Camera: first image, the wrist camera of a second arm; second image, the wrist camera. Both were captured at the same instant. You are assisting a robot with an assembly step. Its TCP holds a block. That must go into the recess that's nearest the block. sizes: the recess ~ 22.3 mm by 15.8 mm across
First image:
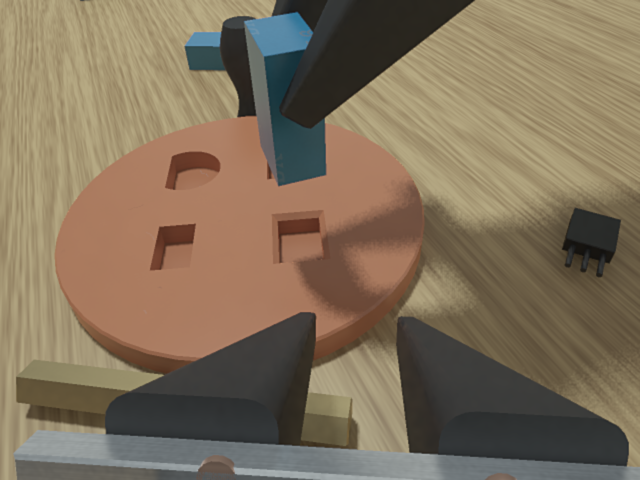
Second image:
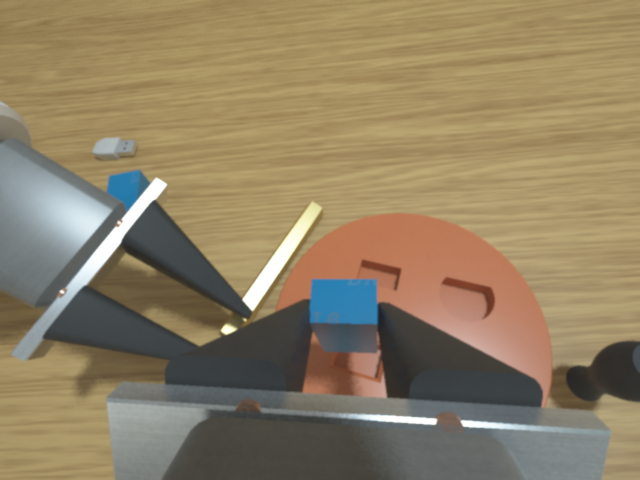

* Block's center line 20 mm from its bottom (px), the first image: (287, 103)
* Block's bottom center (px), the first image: (292, 160)
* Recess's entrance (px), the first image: (299, 235)

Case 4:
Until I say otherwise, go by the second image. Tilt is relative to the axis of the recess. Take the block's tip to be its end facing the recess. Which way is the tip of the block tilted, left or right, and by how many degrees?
Right, 3 degrees

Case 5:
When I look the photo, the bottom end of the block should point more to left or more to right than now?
left
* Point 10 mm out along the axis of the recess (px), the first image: (297, 214)
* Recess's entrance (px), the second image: (359, 355)
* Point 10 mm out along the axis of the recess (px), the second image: (359, 350)
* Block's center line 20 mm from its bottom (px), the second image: (347, 319)

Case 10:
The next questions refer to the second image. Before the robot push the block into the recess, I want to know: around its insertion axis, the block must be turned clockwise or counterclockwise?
Clockwise
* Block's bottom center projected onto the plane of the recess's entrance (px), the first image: (299, 242)
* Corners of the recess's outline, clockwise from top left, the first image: (277, 217), (318, 213), (324, 255), (278, 259)
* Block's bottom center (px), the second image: (350, 334)

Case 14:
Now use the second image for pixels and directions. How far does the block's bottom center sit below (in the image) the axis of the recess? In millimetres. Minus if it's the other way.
-1.4

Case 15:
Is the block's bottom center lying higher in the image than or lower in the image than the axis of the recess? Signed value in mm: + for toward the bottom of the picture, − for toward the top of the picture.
-1.4
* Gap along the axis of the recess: 35.3 mm
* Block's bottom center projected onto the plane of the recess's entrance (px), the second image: (351, 352)
